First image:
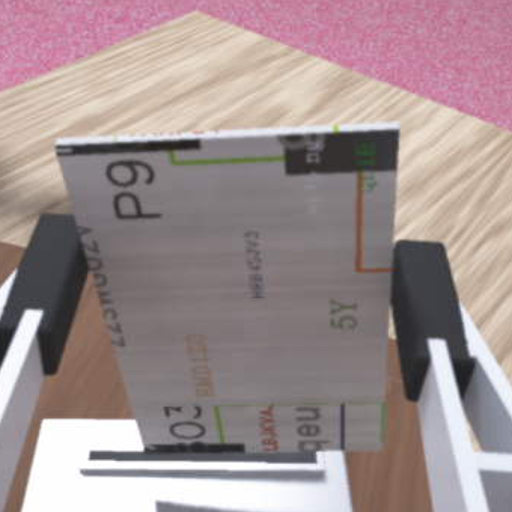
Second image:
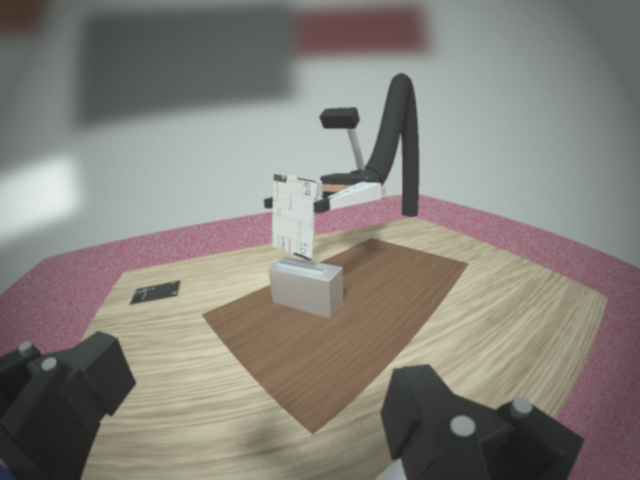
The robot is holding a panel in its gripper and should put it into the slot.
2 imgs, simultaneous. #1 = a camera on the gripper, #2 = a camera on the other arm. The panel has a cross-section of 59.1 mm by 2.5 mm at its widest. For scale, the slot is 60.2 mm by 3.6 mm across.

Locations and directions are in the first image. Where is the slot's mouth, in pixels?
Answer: [203, 456]
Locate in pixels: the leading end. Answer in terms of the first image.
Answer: [262, 448]
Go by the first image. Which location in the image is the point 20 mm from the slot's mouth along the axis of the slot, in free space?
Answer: [205, 409]
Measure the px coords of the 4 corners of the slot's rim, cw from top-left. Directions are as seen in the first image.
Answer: [89, 449], [316, 452], [317, 463], [87, 461]
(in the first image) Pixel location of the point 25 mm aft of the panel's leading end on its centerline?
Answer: [254, 384]
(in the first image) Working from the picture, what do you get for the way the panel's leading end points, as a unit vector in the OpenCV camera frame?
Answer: [0.08, 0.77, 0.63]
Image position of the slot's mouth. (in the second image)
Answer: [299, 265]
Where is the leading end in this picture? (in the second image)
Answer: [291, 253]
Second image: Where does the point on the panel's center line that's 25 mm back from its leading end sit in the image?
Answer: [292, 234]
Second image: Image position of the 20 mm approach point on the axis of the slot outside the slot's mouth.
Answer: [298, 250]
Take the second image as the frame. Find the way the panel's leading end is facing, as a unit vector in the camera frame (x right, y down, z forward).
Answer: [-0.08, 0.91, 0.40]
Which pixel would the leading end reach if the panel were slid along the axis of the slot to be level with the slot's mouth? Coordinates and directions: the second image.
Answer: [292, 262]
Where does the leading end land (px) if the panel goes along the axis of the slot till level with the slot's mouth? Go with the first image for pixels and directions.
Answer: [258, 475]
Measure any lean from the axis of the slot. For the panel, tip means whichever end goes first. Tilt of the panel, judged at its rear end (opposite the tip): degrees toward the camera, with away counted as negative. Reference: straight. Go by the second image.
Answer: 4°
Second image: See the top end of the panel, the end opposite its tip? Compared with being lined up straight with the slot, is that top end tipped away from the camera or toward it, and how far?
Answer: Toward the camera, 4 degrees.
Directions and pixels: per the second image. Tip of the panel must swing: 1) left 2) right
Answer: 2
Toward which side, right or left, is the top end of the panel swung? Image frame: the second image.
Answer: right
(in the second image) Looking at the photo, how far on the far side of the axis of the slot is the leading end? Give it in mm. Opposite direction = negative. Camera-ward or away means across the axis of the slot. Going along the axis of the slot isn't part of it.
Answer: 12.6
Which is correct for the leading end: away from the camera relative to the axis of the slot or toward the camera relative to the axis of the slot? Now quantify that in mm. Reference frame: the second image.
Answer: 12.6 mm away
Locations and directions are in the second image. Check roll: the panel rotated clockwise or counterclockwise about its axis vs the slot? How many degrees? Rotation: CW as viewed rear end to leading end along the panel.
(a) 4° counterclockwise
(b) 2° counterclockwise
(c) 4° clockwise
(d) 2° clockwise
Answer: c
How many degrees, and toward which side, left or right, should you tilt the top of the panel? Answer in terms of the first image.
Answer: 8 degrees, right
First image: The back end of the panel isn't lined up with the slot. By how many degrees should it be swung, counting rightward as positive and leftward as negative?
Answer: +8°
